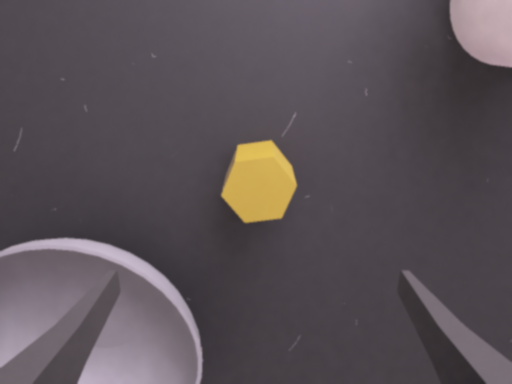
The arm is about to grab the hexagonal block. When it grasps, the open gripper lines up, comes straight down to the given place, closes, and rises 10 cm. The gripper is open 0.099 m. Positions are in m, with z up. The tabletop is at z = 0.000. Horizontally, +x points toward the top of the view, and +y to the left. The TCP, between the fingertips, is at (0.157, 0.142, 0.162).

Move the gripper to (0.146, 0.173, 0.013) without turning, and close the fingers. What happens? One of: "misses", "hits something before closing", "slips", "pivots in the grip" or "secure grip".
hits something before closing

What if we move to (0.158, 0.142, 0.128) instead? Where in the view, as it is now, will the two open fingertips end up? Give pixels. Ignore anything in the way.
(146, 235) and (375, 234)

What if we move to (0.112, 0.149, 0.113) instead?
(148, 301) and (342, 301)

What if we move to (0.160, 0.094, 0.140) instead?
(255, 244) and (501, 244)

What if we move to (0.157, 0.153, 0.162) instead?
(90, 280) and (369, 280)

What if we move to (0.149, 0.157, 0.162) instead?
(82, 299) and (355, 299)

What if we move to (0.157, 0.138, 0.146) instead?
(144, 258) and (397, 258)

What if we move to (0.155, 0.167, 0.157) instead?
(55, 278) and (325, 278)

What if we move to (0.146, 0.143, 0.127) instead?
(145, 257) and (368, 257)
